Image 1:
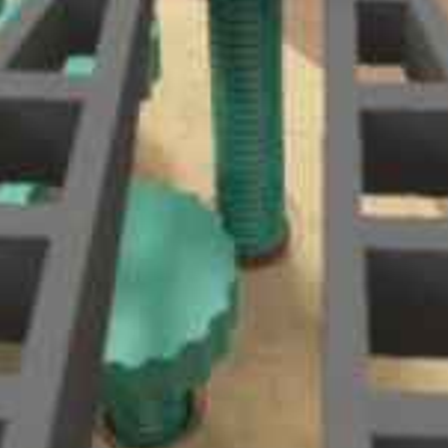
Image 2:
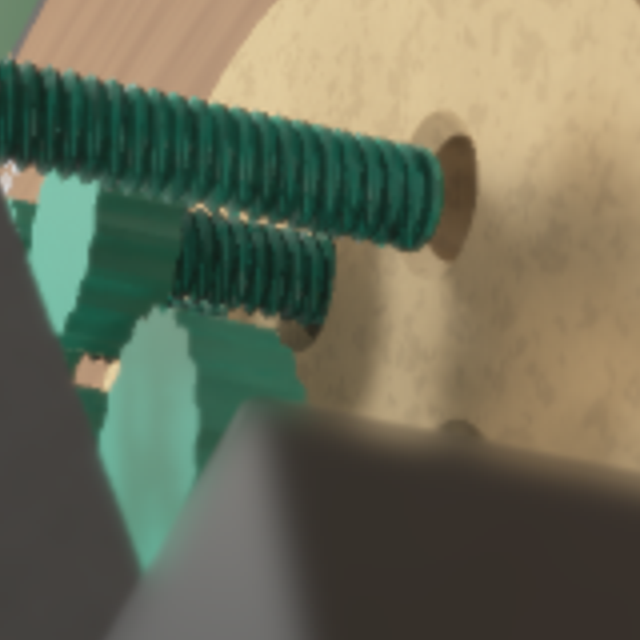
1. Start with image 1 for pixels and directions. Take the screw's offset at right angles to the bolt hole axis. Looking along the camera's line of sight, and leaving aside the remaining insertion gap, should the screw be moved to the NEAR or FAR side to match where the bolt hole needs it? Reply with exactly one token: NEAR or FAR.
FAR

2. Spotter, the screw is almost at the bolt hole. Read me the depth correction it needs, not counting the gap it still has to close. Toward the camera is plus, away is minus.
-1.1 mm

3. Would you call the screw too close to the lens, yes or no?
Yes
